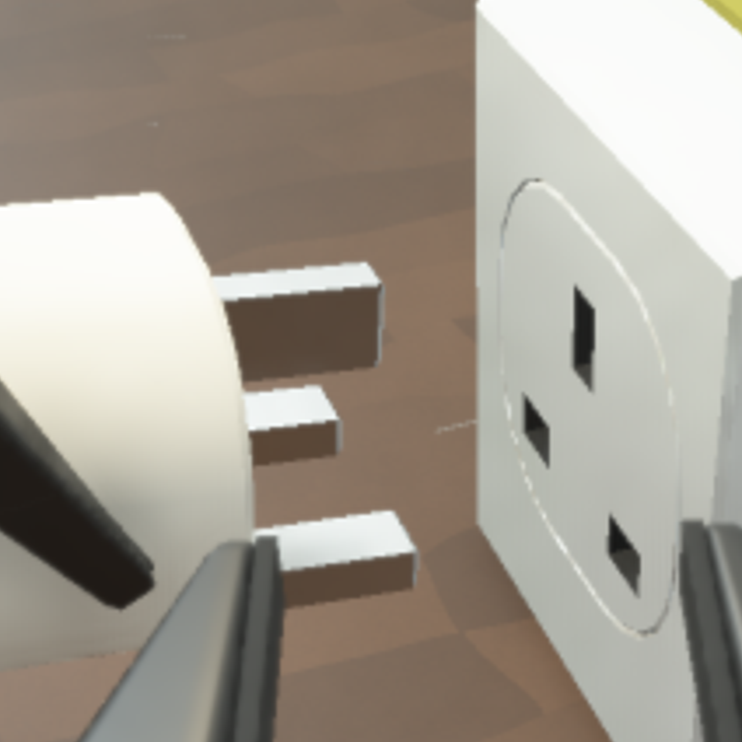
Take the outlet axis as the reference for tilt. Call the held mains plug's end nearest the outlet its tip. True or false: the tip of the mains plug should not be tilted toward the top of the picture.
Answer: False
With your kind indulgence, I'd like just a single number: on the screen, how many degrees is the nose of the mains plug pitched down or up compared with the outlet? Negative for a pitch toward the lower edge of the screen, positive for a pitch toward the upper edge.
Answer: -4°
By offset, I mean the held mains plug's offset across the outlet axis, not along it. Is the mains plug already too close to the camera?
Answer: Yes
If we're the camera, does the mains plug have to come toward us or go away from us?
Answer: away from us
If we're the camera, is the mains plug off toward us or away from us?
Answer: toward us
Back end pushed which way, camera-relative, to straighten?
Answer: Away from the camera.
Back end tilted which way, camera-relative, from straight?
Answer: Toward the camera.
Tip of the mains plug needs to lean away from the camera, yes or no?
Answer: No
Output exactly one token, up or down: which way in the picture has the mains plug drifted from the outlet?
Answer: up
